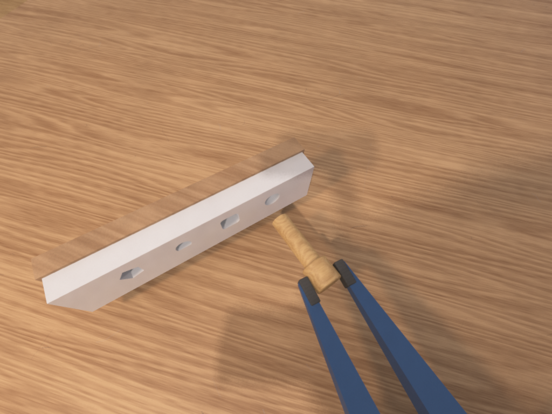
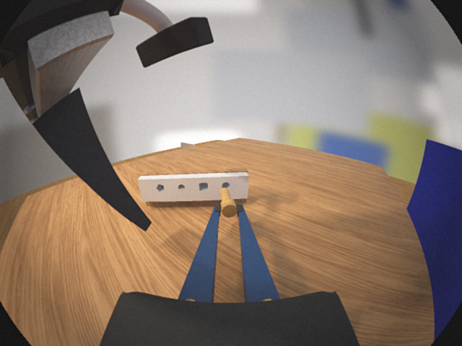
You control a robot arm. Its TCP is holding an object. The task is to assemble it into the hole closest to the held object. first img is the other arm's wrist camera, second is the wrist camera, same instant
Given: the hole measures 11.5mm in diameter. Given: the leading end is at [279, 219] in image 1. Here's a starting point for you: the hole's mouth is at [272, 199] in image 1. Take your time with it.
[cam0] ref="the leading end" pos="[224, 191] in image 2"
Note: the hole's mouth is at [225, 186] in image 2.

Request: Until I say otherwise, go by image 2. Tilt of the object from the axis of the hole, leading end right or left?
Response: left
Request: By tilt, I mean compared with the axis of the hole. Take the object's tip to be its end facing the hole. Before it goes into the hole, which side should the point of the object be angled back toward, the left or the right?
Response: It should be angled back toward the right.
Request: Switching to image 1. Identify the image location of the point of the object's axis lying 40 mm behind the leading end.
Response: [318, 271]
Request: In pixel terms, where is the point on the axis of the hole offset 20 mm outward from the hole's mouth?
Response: [288, 222]
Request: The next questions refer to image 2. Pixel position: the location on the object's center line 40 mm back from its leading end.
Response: [228, 206]
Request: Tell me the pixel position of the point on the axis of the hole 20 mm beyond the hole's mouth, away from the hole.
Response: [227, 192]
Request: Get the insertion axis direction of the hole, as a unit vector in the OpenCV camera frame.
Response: [-0.12, -0.36, 0.93]
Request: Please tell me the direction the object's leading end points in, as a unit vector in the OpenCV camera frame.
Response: [-0.15, -0.31, 0.94]
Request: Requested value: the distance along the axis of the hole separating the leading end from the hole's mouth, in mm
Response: 14.6 mm
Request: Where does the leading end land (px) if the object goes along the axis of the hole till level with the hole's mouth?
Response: [223, 186]
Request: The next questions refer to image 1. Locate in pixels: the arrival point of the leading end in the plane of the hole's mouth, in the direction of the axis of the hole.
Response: [267, 202]
